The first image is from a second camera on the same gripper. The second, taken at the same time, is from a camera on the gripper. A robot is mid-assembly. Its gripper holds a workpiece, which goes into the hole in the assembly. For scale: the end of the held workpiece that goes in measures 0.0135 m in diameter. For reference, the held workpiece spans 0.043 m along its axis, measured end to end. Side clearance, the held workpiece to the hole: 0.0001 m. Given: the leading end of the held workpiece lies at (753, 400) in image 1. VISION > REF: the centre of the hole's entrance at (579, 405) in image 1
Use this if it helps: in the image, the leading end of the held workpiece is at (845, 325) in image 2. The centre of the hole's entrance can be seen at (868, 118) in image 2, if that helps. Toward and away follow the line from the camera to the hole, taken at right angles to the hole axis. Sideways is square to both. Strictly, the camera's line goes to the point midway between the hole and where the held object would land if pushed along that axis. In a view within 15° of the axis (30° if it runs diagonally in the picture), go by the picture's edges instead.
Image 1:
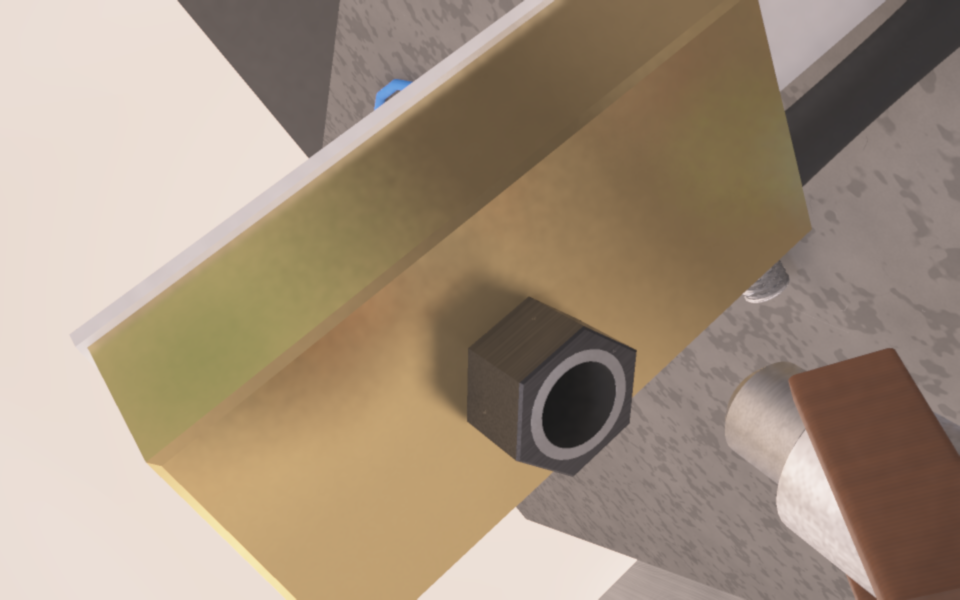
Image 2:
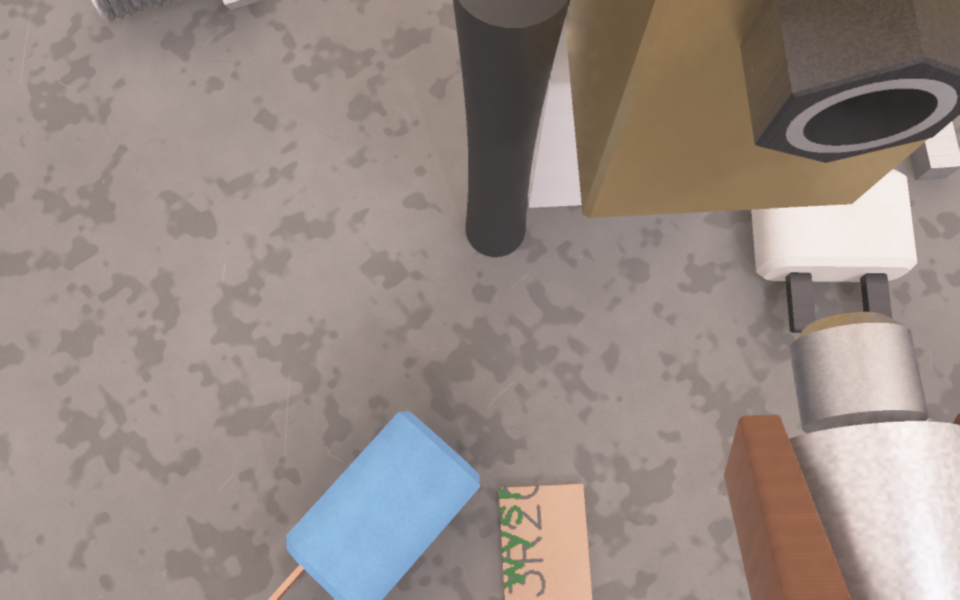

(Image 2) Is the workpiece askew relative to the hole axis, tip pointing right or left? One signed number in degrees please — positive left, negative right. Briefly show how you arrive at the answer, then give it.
Tip at (845, 325)
30 mm back along its center line: (894, 588)
If it were straight, that would be at (889, 587)
The difference has a component of 4.9 px right
At about 10.04 px/mm, that's 4.9 / 10.04 = 0.5 mm
Its rear end leans asin(0.5 / 30) = 1° that way, so its tip points left
Answer: 1
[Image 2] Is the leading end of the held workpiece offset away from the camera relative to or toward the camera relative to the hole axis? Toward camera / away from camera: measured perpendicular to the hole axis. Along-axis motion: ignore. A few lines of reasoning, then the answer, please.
Image 2: tip at (845, 325), hole at (868, 118)
Image 1: tip at (753, 400), hole at (579, 405)
Let g be the gap along the axis, d the offset away from image 2's camera, and s the offset to the right in image 2
s ≈ -6.1 mm
In image 2 it looks 23.3 mm out along the axis: 0.92 g + 0.39 d + 0.01 s = 23.3
In image 1 it looks -12.8 mm across the axis (down is positive): -1.0 d + 0.09 s = -12.8
Solving: g = 20.2 mm, d = 12.3 mm
Answer: away
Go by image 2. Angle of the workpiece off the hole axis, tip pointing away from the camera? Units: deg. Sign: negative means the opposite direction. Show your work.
If it were straight, the workpiece would be seen about 79° from end-on
It's seen about 73° from end-on
Its rear end leans 79 - 73 = 6° toward the camera, so its tip points away from the camera
Answer: 6
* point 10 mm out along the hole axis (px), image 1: (626, 435)
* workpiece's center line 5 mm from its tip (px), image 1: (782, 420)
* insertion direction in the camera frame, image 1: [-0.54, -0.32, 0.78]
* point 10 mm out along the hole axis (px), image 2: (884, 203)
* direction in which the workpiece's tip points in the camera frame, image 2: [-0.02, -0.94, 0.35]
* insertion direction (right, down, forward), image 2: [-0.05, -0.97, 0.25]
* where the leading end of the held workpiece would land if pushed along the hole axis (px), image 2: (819, 169)
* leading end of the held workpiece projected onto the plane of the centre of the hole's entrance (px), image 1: (645, 345)
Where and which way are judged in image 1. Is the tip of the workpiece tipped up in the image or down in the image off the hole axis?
up
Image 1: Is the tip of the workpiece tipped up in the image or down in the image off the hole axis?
up
